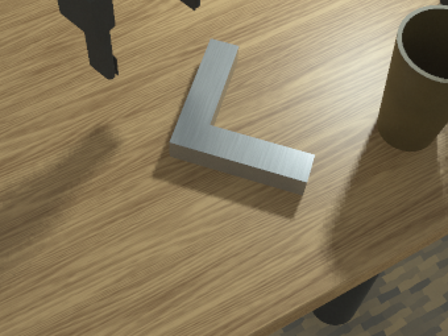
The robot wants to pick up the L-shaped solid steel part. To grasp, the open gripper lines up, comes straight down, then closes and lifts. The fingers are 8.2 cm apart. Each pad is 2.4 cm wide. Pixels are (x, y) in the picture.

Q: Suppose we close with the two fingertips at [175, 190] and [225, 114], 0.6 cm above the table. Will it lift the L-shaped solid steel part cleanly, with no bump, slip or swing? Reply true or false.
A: false
